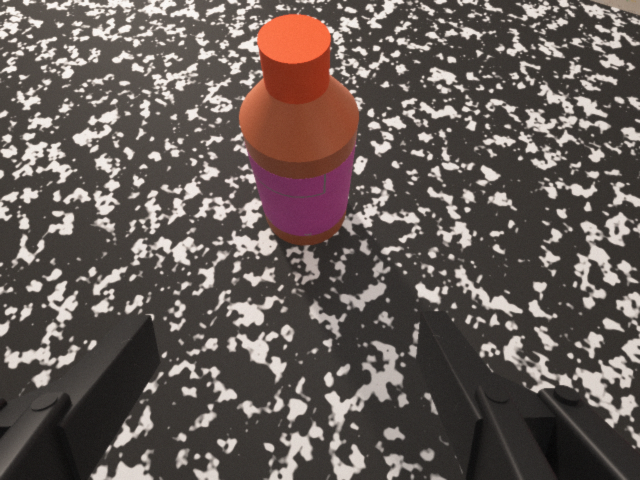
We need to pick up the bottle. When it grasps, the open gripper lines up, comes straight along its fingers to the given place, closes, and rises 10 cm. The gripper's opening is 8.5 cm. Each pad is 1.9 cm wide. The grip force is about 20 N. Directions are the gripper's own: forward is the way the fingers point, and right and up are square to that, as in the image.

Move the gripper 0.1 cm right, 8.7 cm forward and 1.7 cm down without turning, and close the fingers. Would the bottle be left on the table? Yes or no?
Yes
